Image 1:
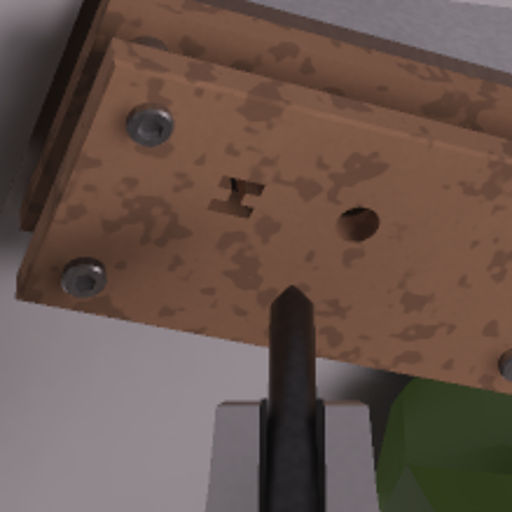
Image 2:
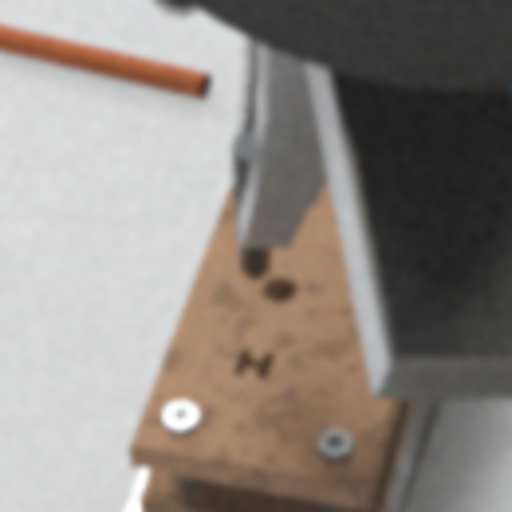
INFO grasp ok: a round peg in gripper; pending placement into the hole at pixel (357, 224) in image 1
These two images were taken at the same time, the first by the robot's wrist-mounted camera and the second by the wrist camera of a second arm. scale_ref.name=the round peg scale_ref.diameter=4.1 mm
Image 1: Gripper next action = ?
Tilt the round peg's back end 8 degrees right, pivoting on its leading end. Shift the round peg 7.6 mm right and 5.1 mm away from the camera. Then push it straight in.
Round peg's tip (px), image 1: (292,290)
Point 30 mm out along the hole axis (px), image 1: (422,467)
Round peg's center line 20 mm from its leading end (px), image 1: (292,472)
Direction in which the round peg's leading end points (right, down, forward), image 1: [0.00, -0.50, 0.86]
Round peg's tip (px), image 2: (256,277)
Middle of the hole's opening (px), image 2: (280,289)
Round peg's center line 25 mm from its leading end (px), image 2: (249,153)
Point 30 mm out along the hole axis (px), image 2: (268,123)
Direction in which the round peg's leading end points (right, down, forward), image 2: [0.10, 0.56, 0.82]
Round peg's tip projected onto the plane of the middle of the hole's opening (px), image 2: (261,339)
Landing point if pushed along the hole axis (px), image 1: (275,205)
